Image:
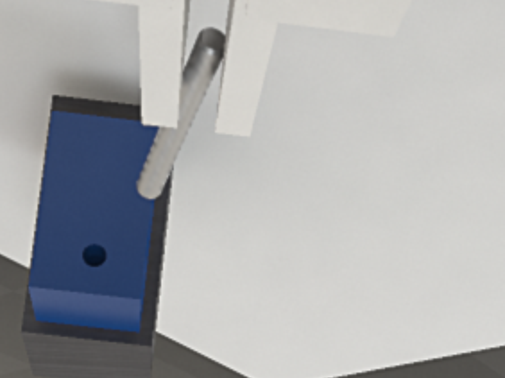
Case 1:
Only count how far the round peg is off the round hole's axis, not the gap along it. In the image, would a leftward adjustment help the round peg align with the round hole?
Yes
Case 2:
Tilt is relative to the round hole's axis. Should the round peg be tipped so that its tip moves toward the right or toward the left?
Its tip should move toward the right.
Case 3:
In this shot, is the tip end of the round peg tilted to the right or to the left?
It's tilted to the left.
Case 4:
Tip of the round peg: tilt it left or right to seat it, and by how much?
Right by 12°
